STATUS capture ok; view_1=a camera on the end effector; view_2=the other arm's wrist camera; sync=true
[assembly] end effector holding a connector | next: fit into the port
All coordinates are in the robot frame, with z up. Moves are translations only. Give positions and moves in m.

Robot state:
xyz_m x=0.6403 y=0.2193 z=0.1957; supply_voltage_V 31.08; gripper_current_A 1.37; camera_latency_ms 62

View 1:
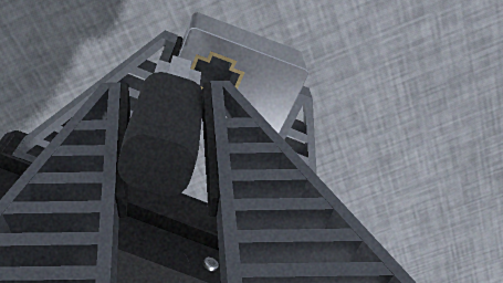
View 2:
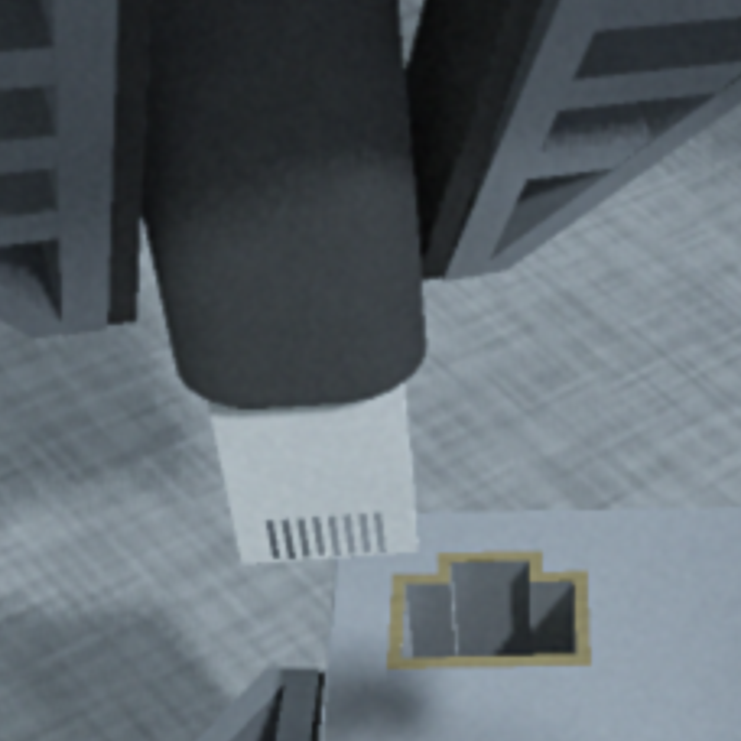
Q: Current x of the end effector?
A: 0.6403
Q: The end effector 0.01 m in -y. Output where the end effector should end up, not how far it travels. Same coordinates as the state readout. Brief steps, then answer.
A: Now at x=0.6403 y=0.2193 z=0.1957
Move by x=0.0000 y=-0.0100 z=0.0000
x: 0.6403 + 0.0000 = 0.6403
y: 0.2193 - 0.0100 = 0.2093
z: 0.1957 + 0.0000 = 0.1957
=> x=0.6403 y=0.2093 z=0.1957
